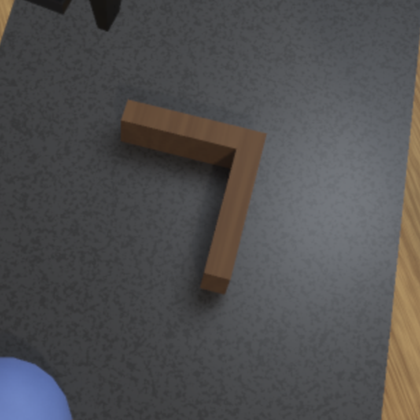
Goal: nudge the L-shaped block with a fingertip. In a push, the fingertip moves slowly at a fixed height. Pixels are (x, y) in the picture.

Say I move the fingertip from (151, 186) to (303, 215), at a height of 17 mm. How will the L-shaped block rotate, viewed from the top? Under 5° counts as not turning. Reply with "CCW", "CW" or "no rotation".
CCW

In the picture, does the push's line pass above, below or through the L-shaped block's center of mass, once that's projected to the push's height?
Below it

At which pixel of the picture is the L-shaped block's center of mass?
(210, 177)

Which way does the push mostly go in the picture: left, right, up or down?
right
